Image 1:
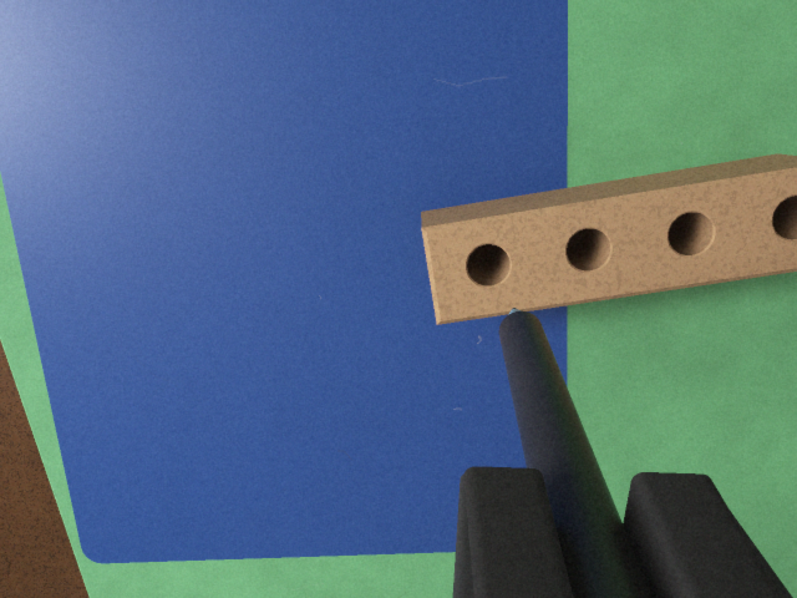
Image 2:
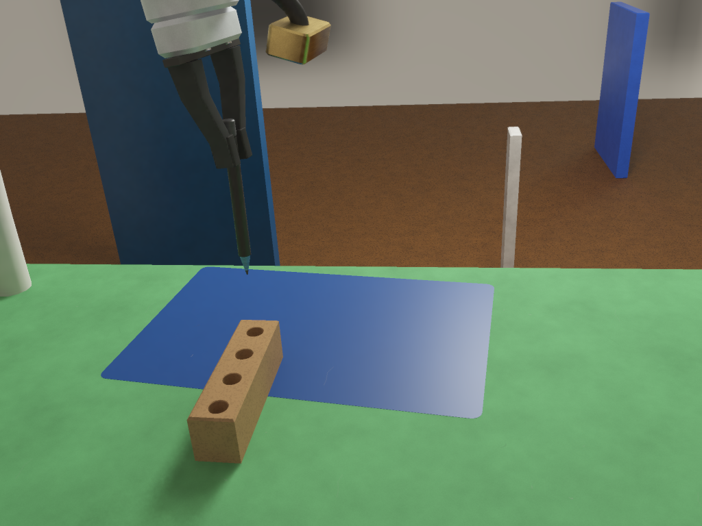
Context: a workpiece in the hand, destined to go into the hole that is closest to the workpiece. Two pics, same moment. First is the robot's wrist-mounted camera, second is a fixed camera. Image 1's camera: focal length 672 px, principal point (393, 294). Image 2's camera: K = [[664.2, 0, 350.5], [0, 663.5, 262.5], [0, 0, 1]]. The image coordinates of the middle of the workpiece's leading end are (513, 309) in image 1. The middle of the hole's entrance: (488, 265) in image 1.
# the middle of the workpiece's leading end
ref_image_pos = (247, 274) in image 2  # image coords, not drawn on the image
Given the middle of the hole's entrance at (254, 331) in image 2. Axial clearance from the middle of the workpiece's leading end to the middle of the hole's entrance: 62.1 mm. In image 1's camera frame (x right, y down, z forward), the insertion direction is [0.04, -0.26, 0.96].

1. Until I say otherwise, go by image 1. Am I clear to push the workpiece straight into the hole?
No. Tilt the workpiece's tail end 3° right, pivoting on its leading end. Then push it straight in.
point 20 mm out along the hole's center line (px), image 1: (494, 278)
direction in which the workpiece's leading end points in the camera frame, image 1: [0.08, -0.27, 0.96]
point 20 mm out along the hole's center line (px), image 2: (252, 313)
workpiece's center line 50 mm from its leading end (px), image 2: (240, 223)
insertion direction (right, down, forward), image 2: [0.05, 0.90, 0.44]
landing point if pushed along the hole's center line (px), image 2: (255, 332)
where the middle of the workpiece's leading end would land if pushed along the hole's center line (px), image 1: (491, 262)

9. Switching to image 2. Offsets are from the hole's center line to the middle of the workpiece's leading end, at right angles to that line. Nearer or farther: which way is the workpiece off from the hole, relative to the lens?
Nearer
